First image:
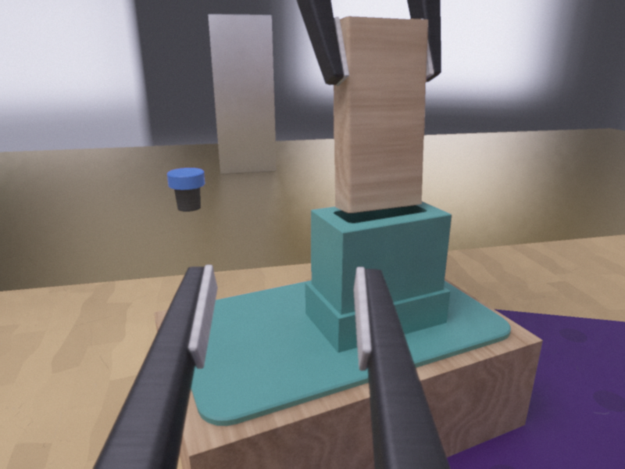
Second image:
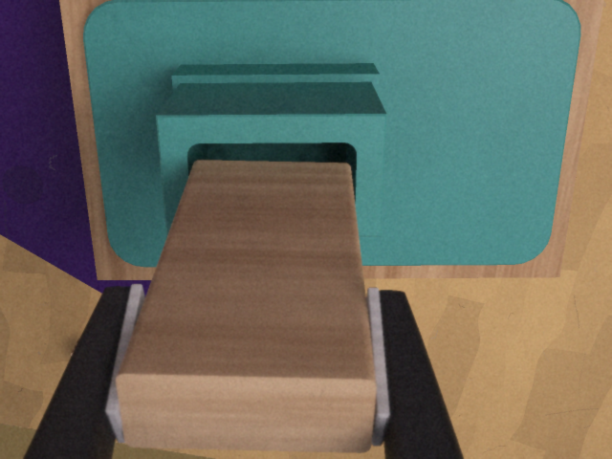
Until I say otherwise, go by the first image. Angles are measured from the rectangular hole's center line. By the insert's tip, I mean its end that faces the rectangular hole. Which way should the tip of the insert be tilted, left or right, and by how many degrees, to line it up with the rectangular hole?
Left, 2.4 degrees
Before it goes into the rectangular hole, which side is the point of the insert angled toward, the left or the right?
It's angled toward the right.
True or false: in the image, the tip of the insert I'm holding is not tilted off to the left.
True
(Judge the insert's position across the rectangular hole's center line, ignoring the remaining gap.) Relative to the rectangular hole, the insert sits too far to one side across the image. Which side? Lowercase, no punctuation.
left
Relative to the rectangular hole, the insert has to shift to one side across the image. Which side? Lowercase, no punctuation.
right
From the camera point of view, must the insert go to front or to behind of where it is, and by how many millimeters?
To front, 1.4 mm
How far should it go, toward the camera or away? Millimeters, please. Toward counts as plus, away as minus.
+1.4 mm
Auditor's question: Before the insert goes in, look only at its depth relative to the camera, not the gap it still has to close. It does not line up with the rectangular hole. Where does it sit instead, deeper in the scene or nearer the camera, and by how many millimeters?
Deeper in the scene, 1.4 mm
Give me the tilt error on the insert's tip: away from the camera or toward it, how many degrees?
Toward the camera, 5.6°
